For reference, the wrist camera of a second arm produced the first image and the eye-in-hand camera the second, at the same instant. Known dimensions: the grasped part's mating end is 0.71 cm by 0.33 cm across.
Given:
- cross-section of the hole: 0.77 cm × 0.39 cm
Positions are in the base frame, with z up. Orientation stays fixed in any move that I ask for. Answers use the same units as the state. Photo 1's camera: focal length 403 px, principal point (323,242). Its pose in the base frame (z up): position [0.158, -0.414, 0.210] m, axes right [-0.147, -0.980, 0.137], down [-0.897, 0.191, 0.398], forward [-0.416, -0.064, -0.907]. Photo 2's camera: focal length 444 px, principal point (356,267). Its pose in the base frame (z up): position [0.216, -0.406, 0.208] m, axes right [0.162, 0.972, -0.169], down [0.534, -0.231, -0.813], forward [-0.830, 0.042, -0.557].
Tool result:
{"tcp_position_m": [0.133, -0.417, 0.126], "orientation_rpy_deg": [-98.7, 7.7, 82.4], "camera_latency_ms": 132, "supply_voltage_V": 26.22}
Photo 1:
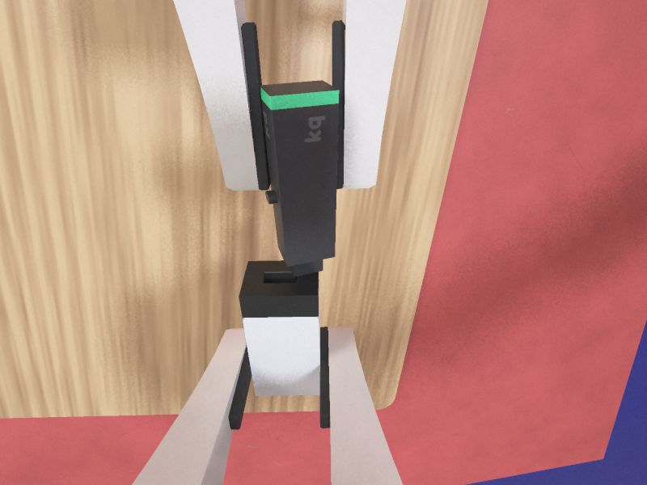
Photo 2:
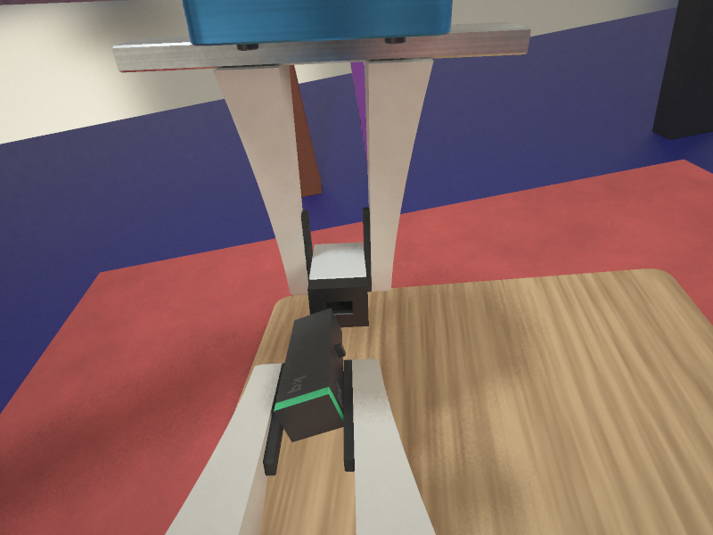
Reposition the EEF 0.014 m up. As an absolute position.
[0.133, -0.417, 0.140]
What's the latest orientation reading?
[-98.7, 7.7, 82.4]
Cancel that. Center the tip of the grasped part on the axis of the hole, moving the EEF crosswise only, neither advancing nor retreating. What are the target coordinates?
[0.133, -0.411, 0.128]
